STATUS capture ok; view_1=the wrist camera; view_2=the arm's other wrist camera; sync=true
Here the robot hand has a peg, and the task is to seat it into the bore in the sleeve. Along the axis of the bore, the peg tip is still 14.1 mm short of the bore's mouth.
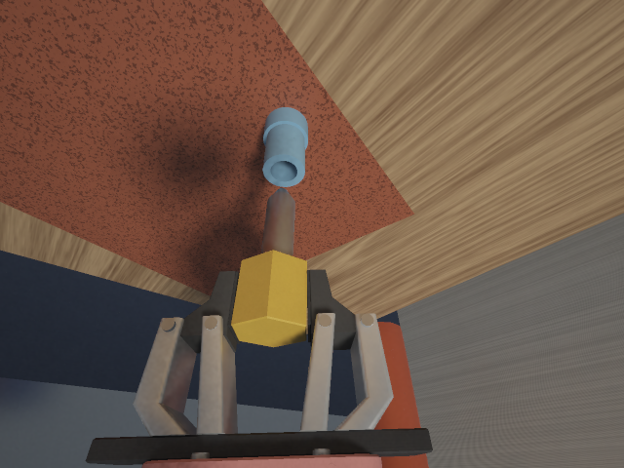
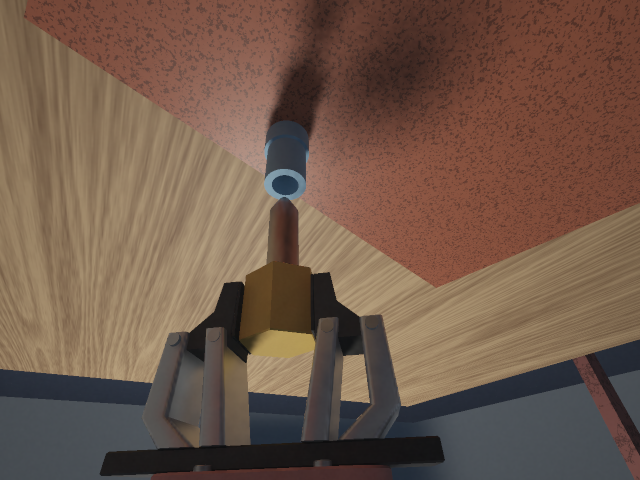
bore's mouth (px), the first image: (284, 171)
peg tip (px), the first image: (282, 191)
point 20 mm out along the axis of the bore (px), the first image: (282, 197)
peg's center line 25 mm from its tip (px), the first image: (279, 227)
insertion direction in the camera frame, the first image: [-0.02, -0.79, 0.62]
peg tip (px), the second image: (284, 200)
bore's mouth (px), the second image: (285, 185)
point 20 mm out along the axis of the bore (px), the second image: (284, 211)
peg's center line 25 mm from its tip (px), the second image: (283, 237)
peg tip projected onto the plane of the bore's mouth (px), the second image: (285, 182)
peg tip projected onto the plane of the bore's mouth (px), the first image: (283, 174)

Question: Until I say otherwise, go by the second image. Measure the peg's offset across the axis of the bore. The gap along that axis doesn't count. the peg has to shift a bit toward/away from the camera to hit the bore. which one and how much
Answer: away, 2.0 mm

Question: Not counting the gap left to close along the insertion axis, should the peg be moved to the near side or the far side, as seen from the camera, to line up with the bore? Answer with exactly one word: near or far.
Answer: far
